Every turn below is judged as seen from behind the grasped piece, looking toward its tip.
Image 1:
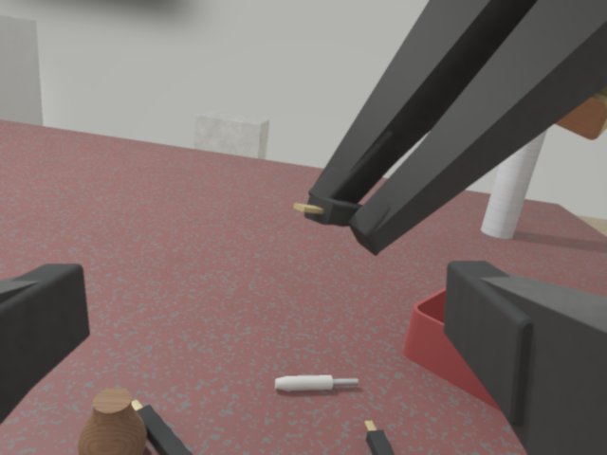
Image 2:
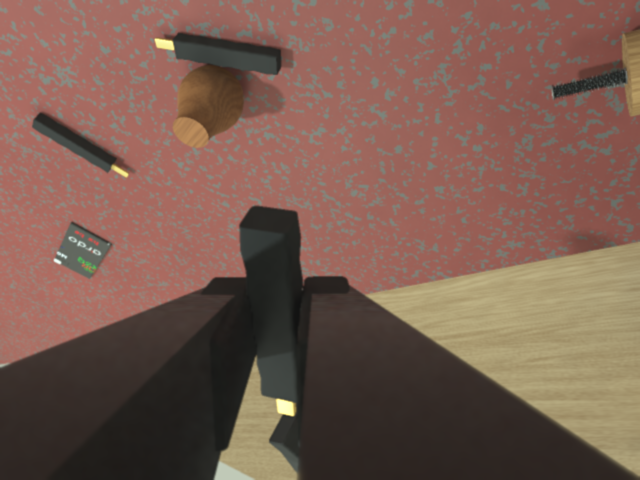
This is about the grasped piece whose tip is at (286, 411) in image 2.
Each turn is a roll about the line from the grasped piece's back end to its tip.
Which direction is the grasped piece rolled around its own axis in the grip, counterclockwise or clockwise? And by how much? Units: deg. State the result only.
15.0 deg clockwise
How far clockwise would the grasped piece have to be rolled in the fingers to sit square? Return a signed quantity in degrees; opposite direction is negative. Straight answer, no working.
-15.0
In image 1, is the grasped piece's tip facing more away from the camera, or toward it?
toward
